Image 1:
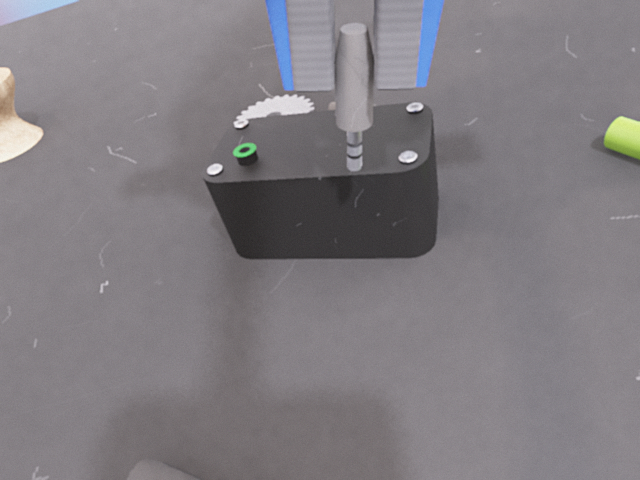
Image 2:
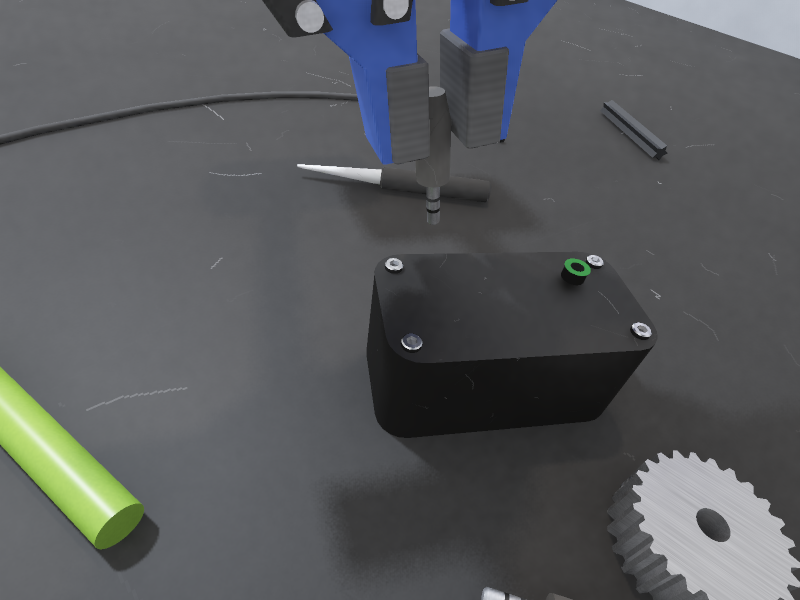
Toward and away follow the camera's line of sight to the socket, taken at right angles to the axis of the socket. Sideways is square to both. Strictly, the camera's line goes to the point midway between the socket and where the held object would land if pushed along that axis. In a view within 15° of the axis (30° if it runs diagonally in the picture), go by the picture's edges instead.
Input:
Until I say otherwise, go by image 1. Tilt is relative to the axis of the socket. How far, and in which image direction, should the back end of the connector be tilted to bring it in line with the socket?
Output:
9° to the left
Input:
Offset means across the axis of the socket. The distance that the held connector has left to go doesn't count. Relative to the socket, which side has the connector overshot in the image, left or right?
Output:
Right
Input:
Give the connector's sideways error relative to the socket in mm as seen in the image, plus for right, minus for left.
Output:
+28.2 mm
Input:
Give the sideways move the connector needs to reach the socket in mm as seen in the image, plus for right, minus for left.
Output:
-28.2 mm
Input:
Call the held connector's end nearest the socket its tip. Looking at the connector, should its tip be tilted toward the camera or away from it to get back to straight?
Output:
toward
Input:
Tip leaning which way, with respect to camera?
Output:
Away from the camera.
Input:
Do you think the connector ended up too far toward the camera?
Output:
Yes
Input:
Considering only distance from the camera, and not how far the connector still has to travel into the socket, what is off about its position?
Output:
It is too close to the camera
